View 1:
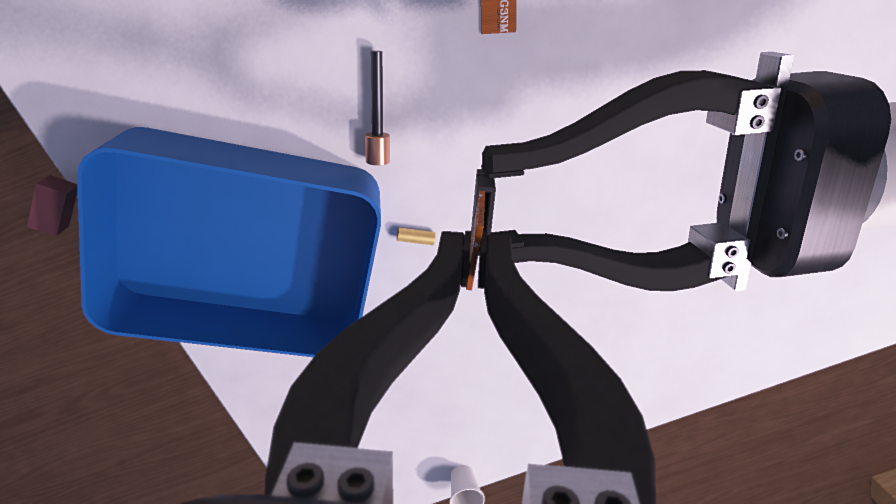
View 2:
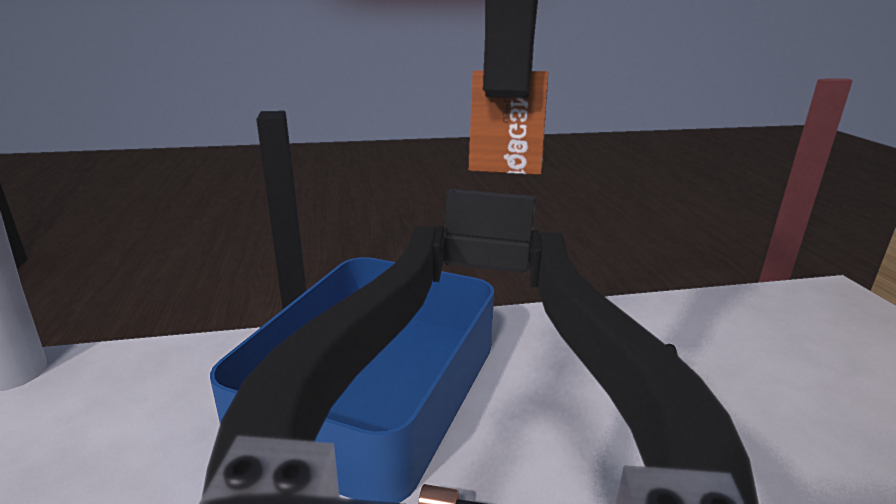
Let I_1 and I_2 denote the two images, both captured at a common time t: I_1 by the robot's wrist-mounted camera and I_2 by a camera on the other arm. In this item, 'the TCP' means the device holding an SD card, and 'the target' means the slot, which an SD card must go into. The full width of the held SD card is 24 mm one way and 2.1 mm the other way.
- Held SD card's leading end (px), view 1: (477, 220)
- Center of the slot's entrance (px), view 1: (483, 222)
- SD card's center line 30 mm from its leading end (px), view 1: (474, 256)
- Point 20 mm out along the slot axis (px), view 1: (484, 243)
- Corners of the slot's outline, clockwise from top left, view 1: (482, 192), (489, 193), (483, 251), (476, 250)
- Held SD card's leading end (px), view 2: (504, 172)
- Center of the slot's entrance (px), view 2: (491, 194)
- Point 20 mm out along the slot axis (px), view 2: (495, 132)
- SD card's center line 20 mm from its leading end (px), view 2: (508, 110)
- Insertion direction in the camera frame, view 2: [-0.05, 0.96, 0.29]
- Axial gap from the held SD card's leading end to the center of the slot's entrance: 7.2 mm
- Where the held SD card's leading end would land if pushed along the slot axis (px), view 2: (502, 193)
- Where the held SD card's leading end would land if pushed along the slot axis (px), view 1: (476, 213)

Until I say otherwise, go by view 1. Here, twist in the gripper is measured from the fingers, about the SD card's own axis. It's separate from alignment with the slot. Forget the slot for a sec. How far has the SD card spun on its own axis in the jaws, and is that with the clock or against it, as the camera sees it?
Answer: 5 degrees with the clock

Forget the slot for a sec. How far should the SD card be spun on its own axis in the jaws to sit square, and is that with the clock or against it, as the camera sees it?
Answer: 5 degrees against the clock

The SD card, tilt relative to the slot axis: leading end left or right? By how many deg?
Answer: Right, 2°

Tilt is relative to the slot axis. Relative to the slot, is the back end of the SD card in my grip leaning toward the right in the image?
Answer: No

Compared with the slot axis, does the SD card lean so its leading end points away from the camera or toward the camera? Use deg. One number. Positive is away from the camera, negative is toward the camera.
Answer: -1

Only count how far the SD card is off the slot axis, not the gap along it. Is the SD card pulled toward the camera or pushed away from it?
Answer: pulled

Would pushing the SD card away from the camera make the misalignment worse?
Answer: No

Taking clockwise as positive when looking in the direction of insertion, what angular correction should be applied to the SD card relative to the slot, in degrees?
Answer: -4°

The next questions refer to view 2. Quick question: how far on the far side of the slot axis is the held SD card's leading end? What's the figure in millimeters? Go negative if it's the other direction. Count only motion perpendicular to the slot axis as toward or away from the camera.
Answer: 2.4

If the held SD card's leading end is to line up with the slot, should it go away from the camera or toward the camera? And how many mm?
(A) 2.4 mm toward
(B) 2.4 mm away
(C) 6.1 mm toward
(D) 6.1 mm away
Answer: A

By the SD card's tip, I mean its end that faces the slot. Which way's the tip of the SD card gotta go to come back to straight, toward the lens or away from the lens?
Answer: Away

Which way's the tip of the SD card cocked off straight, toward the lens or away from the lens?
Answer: Toward
